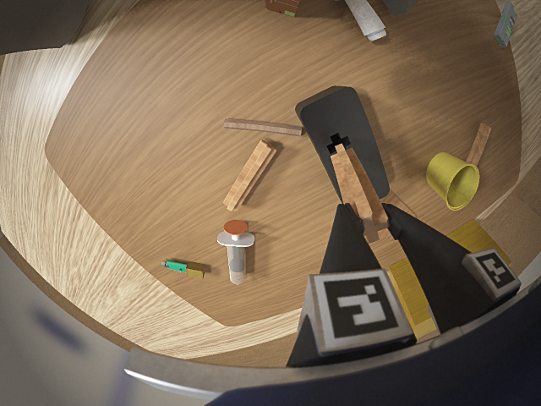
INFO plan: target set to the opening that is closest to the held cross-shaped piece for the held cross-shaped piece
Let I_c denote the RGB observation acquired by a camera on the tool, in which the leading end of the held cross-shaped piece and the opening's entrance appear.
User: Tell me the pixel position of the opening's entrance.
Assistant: (338, 144)

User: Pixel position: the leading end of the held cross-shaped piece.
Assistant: (342, 154)

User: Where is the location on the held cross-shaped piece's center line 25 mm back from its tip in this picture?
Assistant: (350, 172)

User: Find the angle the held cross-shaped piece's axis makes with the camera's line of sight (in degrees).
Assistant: 25°

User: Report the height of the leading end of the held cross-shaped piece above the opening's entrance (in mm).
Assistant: 19.1 mm

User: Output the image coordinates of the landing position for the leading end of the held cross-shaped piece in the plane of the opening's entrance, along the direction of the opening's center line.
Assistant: (334, 146)

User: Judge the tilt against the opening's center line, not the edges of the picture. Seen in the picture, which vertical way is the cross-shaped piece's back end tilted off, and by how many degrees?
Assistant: Down, 5°

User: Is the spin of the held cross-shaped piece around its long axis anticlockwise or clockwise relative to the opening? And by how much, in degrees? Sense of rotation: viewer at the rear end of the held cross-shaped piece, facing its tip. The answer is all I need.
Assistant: clockwise, 1°

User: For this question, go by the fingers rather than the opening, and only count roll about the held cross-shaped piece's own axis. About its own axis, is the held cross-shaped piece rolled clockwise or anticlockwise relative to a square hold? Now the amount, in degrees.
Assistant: anticlockwise, 30°

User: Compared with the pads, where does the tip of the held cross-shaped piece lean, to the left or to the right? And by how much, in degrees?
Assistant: right, 7°

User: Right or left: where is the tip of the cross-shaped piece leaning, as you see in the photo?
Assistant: right

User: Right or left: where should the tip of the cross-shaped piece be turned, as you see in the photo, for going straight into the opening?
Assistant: left

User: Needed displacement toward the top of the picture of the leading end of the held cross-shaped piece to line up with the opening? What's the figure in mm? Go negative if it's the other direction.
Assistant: 1.0

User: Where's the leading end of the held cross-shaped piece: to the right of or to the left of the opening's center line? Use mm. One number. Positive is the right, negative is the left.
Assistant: -3.2

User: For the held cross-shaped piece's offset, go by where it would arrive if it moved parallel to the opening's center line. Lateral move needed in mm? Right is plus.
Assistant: 3.2 mm

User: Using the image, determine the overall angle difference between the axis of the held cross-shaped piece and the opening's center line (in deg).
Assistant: 8°
